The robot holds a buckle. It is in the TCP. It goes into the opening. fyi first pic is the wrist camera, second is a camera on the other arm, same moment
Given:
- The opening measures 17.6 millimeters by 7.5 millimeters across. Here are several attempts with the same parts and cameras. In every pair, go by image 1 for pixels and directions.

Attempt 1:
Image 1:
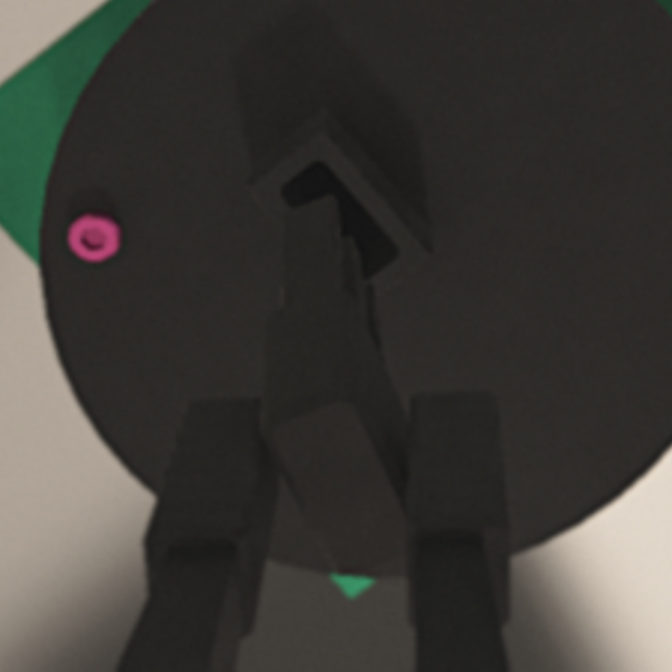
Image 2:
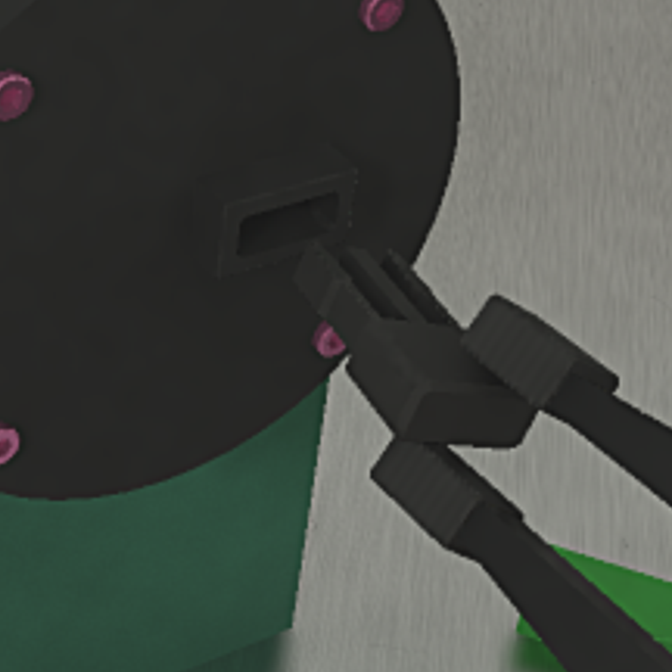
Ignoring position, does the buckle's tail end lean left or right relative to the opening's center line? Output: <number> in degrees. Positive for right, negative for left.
4.7
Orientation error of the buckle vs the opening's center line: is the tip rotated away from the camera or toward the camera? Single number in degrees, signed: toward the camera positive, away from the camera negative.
8.4
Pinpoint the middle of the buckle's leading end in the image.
(329, 253)
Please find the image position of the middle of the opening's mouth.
(340, 222)

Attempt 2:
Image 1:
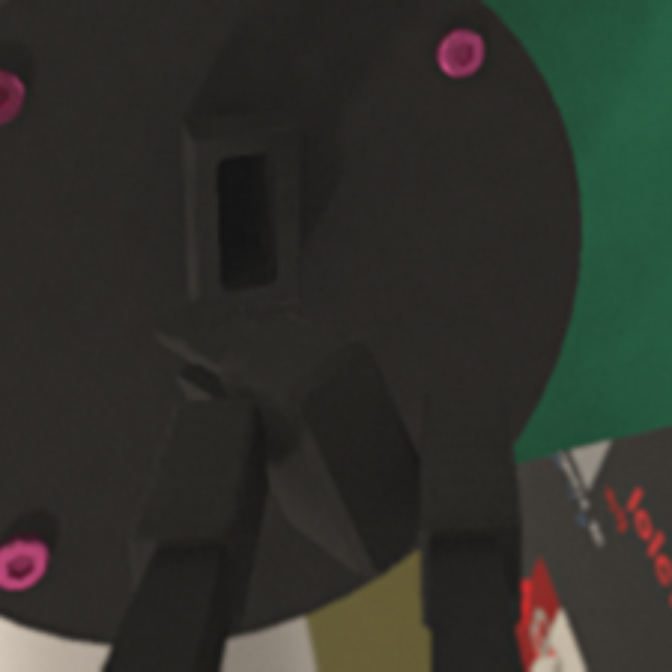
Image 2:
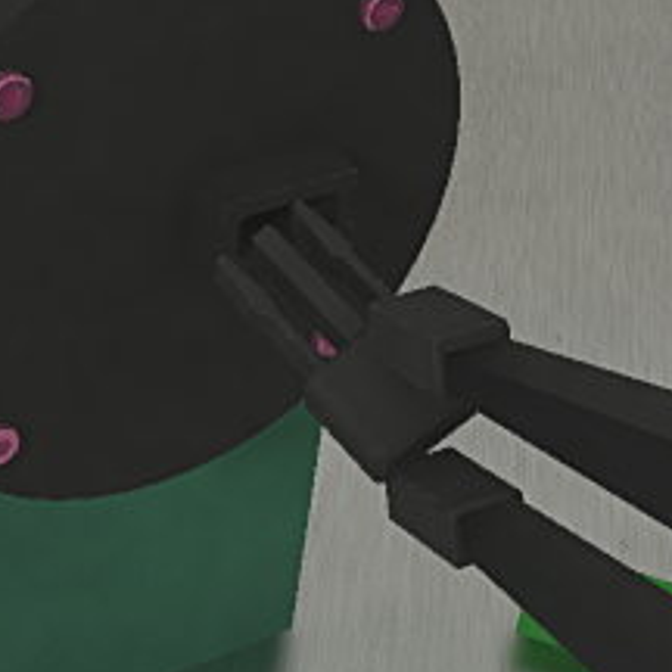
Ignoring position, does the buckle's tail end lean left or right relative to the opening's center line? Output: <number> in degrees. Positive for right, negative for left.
18.3
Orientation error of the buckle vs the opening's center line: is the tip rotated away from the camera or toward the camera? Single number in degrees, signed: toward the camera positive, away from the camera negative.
-5.2
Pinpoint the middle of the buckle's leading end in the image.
(204, 367)
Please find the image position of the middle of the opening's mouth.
(248, 222)

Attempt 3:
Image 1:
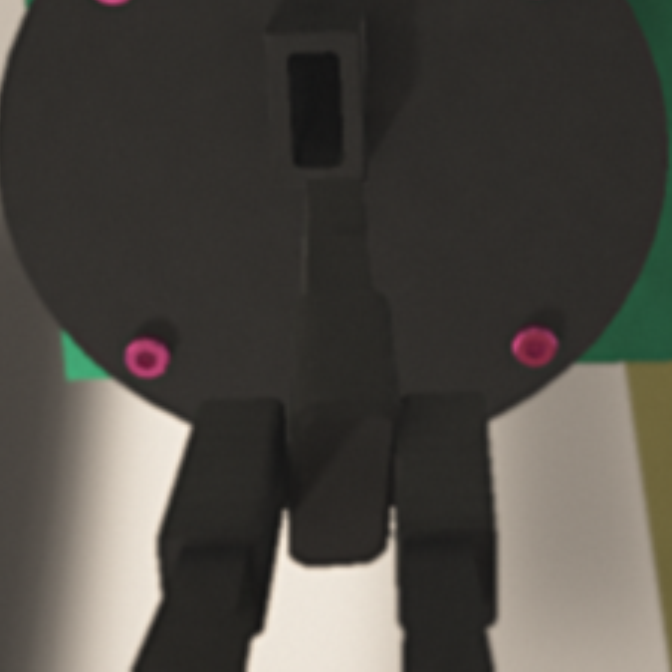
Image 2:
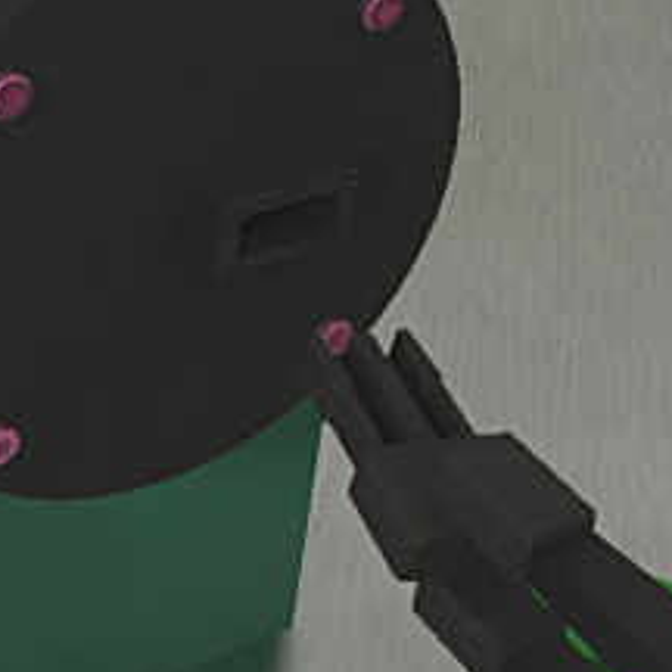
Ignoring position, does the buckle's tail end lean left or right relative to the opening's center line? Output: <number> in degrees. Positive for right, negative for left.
8.3
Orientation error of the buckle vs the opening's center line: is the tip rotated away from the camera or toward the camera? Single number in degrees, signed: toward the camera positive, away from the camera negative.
8.4
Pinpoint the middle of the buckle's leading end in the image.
(331, 230)
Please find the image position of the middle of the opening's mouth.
(316, 110)

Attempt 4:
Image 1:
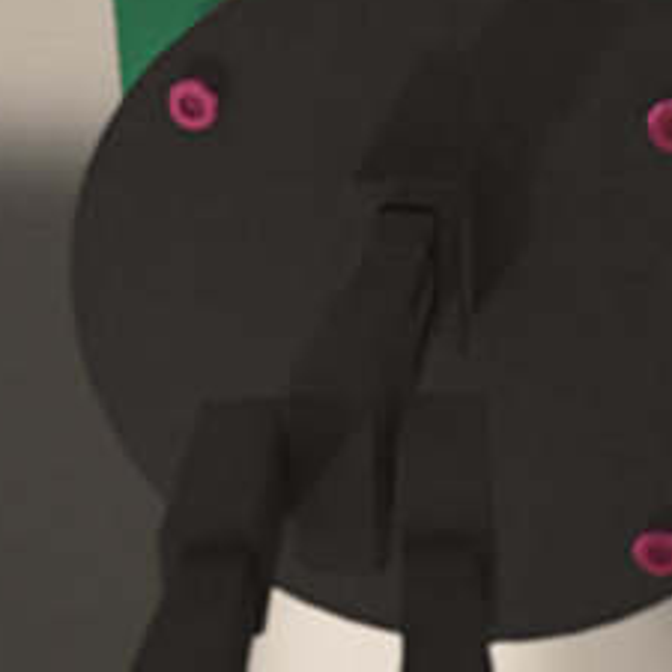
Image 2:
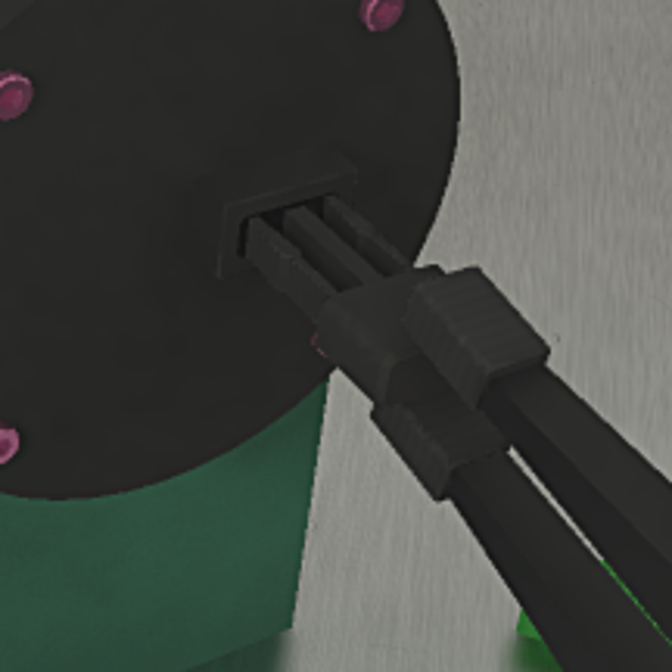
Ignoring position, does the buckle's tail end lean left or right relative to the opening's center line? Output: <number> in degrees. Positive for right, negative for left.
0.0
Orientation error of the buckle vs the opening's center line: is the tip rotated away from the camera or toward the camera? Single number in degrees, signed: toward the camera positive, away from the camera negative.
0.0
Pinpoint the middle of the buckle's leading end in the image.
(408, 269)
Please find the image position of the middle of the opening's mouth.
(408, 270)

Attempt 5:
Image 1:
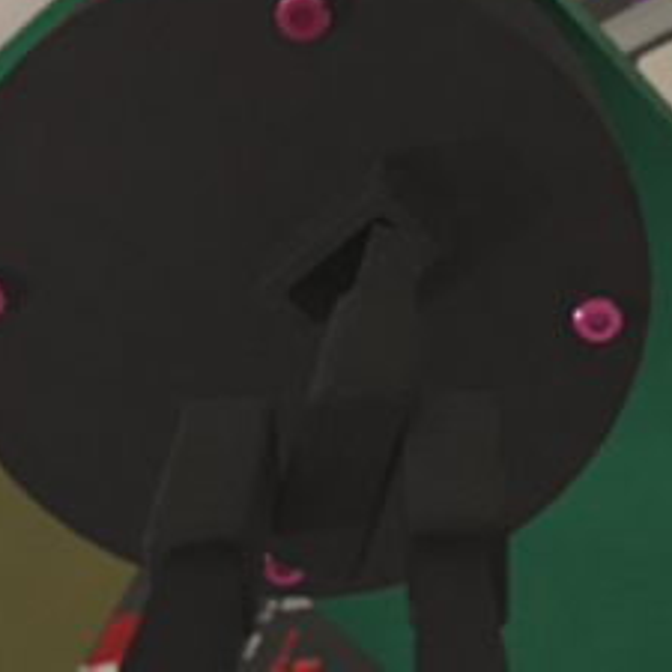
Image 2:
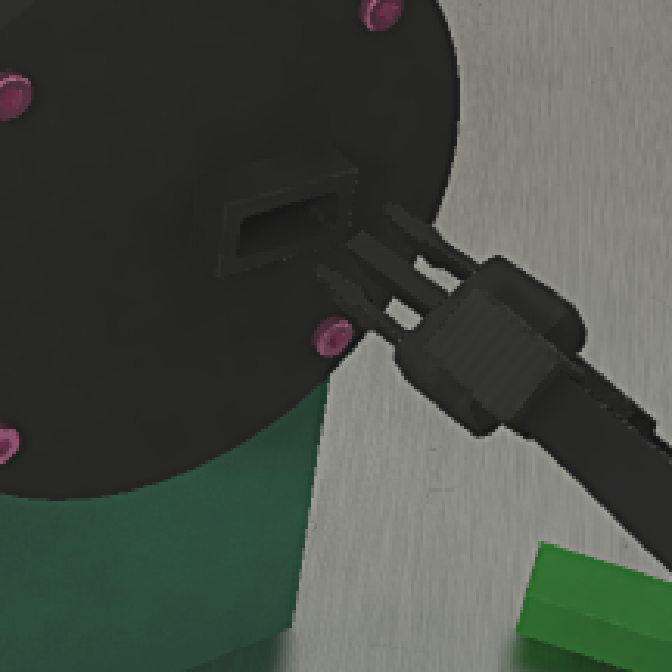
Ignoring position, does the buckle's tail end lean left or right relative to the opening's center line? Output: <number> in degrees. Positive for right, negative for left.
-4.5
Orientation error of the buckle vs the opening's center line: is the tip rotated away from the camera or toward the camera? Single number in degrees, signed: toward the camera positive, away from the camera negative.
-4.1
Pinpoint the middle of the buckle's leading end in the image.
(382, 285)
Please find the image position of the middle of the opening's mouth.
(350, 271)
